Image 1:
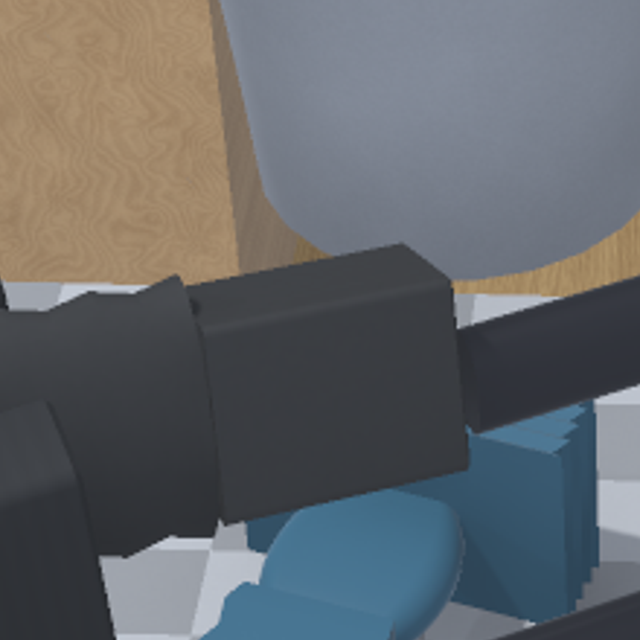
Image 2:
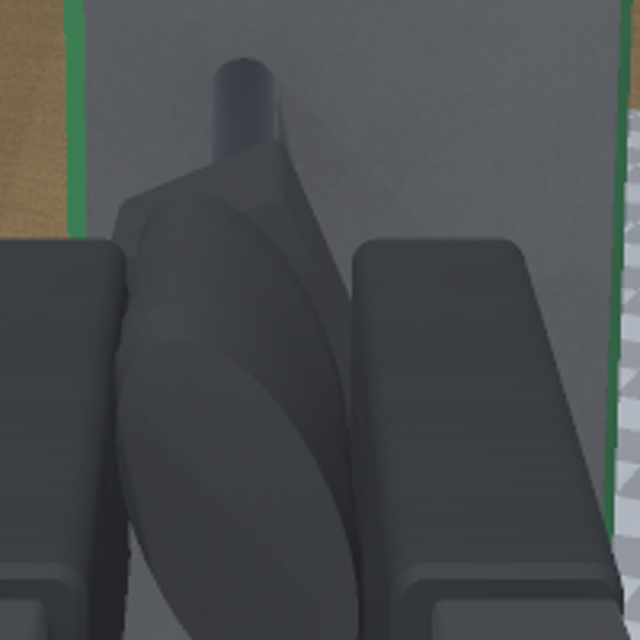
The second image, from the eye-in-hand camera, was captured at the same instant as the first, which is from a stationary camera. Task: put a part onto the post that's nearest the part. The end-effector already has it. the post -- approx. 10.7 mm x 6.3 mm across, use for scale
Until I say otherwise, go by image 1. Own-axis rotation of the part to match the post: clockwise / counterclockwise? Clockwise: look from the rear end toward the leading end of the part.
Clockwise
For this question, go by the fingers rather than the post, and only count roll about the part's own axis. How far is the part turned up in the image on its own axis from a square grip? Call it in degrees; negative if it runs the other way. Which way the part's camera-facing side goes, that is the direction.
23.1
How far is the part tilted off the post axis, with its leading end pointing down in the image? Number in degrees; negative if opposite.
4.2
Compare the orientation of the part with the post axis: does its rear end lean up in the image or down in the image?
Up
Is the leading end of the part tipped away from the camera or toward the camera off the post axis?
Away
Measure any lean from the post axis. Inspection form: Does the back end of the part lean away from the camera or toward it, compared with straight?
The back end leans 3.4° toward the camera.
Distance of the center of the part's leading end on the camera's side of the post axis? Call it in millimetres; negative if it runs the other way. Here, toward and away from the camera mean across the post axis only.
2.9
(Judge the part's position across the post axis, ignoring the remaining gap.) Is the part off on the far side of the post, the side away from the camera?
No
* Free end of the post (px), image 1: [465, 382]
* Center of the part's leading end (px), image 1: [437, 354]
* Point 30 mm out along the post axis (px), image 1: [131, 483]
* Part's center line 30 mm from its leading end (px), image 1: [94, 428]
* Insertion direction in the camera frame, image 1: [0.90, -0.25, 0.35]
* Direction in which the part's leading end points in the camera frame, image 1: [0.90, -0.17, 0.40]
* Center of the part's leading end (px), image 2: [244, 277]
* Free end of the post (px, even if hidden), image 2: [244, 320]
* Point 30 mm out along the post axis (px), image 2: [245, 484]
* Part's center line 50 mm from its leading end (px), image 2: [238, 497]
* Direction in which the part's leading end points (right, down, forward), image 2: [0.01, -0.14, 0.99]
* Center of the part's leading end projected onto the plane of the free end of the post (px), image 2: [244, 266]
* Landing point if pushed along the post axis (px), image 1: [463, 346]
